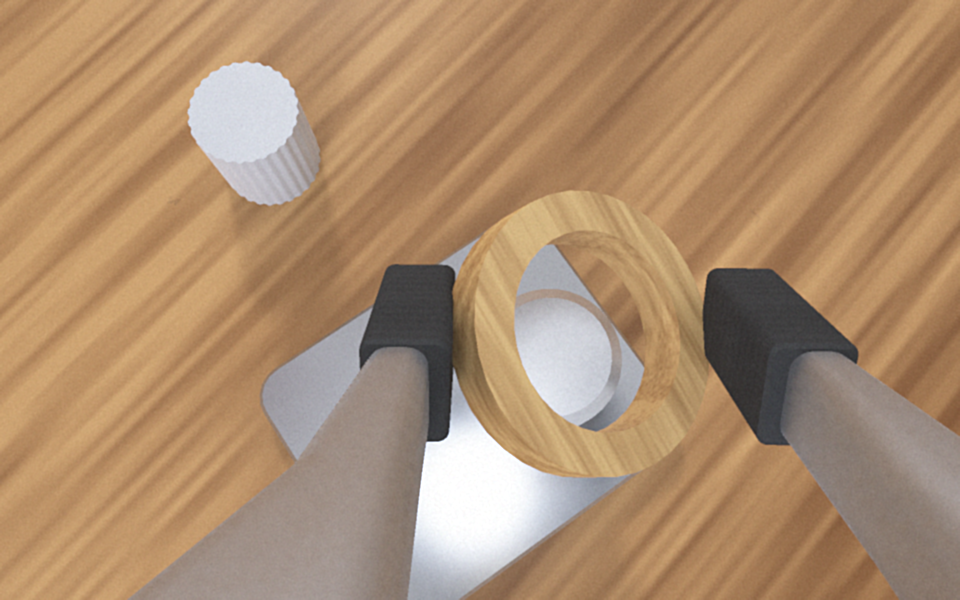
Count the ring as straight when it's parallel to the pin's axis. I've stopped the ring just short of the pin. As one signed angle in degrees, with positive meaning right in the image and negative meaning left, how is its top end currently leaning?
28°

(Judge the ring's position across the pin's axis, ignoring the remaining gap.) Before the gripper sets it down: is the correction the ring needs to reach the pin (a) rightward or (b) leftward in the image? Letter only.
b

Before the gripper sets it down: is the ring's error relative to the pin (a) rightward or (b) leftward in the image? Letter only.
a

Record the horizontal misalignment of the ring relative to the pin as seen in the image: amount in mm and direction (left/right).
1.0 mm right
